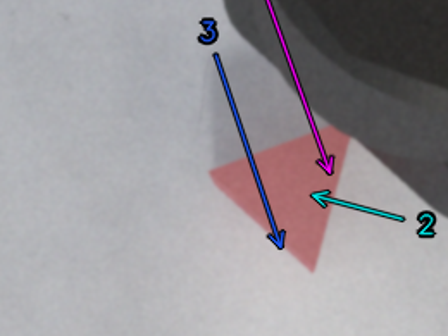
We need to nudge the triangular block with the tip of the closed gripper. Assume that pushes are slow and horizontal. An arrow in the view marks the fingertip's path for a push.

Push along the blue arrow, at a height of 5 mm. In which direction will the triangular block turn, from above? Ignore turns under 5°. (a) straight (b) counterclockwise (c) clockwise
b
